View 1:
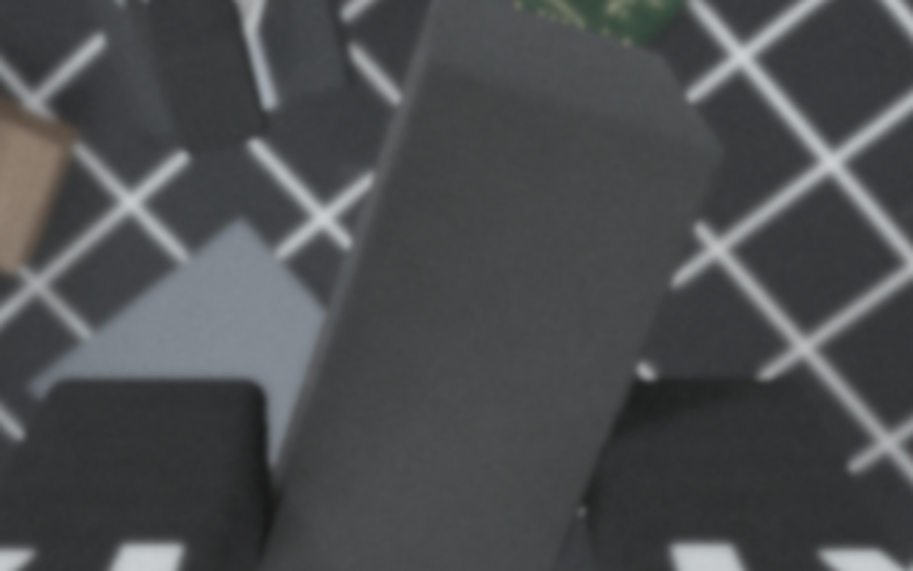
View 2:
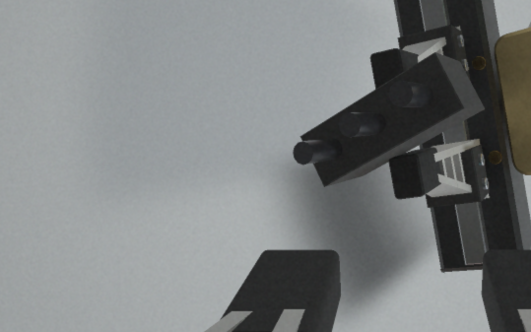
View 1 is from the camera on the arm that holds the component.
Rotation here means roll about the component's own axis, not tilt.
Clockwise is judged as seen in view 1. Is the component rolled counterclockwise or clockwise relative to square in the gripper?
Clockwise
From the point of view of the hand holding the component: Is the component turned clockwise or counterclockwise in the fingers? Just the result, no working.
Clockwise
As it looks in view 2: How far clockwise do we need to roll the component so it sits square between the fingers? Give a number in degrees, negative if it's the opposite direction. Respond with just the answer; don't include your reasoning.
18.6
